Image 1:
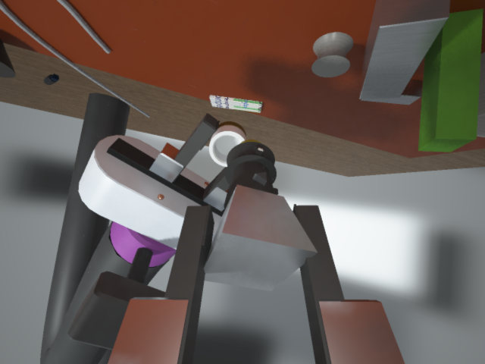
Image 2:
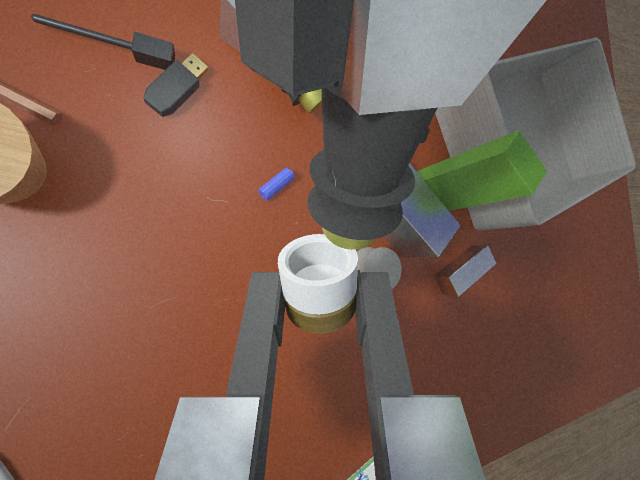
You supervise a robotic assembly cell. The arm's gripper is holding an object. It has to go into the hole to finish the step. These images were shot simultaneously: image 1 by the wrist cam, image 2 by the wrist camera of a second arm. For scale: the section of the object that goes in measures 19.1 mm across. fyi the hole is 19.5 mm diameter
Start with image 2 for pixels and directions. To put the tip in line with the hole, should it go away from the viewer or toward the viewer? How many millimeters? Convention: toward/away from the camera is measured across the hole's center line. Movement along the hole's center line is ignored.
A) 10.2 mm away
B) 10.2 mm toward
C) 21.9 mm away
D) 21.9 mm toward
B

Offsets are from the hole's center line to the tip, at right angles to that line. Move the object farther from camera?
No

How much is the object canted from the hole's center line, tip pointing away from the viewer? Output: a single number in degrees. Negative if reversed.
12

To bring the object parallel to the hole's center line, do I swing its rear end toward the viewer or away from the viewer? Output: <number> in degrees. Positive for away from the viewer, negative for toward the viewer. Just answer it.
12

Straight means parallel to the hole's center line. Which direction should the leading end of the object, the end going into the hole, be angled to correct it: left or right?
right

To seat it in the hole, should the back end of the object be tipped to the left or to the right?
left
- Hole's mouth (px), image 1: (228, 149)
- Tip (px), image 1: (250, 150)
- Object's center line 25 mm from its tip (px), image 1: (250, 176)
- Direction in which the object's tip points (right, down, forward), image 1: [0.02, -0.70, 0.71]
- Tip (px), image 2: (349, 229)
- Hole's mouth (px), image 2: (317, 257)
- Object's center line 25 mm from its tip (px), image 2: (363, 168)
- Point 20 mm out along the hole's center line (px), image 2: (313, 203)
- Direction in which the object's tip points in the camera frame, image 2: [-0.08, 0.66, 0.74]
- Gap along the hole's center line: 3.6 mm
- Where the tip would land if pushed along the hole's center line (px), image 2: (349, 237)
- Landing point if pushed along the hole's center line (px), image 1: (250, 148)
